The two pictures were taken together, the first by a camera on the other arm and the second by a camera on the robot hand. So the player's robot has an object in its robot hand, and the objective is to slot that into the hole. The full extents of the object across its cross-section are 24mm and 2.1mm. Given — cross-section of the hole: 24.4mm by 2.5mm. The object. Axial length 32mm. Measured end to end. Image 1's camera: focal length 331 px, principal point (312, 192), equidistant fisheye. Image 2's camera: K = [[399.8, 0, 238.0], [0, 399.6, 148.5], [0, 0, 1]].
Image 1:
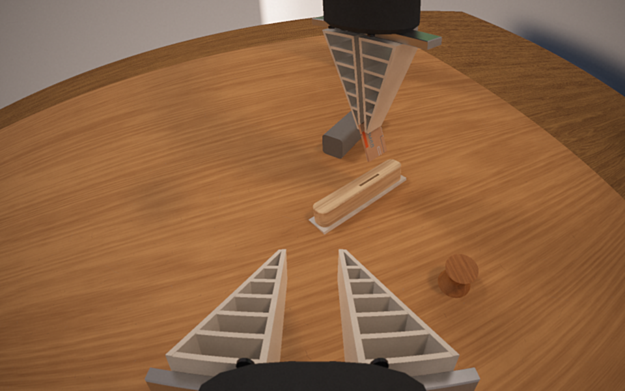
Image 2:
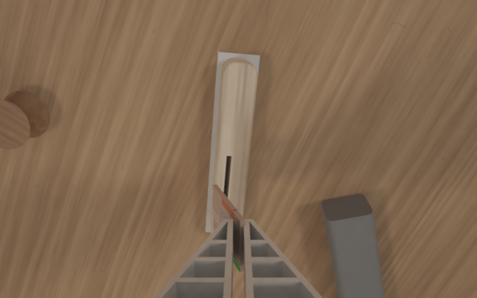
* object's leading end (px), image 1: (377, 156)
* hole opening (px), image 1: (369, 179)
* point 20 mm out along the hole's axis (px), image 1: (369, 160)
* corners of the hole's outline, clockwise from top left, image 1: (358, 185), (377, 173), (379, 174), (360, 186)
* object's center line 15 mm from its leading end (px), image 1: (373, 139)
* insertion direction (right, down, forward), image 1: [0.11, 0.78, 0.61]
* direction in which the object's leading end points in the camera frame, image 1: [0.29, 0.88, 0.36]
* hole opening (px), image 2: (227, 177)
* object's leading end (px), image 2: (214, 207)
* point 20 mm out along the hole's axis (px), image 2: (229, 195)
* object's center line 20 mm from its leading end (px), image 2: (231, 230)
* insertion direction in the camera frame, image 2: [-0.08, -0.35, 0.93]
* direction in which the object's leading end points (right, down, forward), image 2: [-0.39, -0.36, 0.85]
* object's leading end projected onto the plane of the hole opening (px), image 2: (213, 183)
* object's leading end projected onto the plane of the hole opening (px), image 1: (377, 181)
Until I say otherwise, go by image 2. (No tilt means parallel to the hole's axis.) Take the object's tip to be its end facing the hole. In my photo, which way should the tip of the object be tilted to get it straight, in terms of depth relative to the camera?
Away from the camera
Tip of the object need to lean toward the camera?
No
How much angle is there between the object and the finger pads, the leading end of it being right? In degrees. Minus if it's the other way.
-23
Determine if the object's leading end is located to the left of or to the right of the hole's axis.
left
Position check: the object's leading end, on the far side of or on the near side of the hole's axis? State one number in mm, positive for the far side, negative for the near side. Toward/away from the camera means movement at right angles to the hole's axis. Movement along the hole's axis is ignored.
3
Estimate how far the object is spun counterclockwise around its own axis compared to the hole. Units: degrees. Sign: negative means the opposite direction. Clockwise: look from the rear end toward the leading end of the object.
5
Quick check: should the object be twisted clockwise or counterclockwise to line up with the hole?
clockwise
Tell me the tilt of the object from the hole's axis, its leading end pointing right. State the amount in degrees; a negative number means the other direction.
-18
